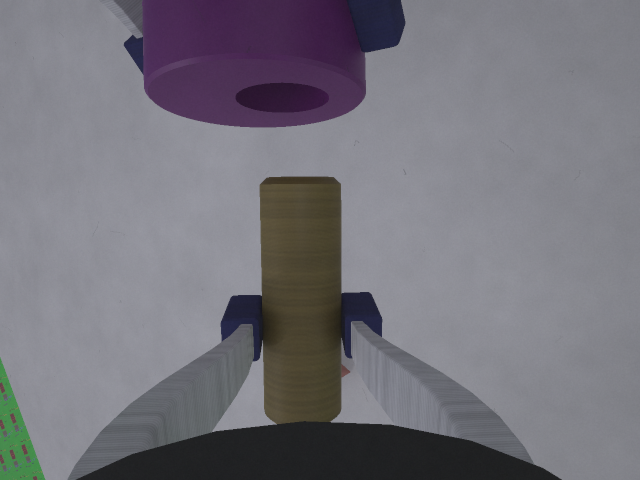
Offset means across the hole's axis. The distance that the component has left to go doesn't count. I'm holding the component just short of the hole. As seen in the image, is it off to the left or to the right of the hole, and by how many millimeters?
To the right, 4.6 mm
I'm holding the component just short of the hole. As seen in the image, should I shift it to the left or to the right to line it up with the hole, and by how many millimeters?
To the left, 4.6 mm
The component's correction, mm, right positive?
-4.6 mm
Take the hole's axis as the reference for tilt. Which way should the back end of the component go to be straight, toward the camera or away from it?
Toward the camera, by 7°.
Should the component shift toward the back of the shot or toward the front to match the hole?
Toward the front
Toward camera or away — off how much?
2.4 mm away from the camera.
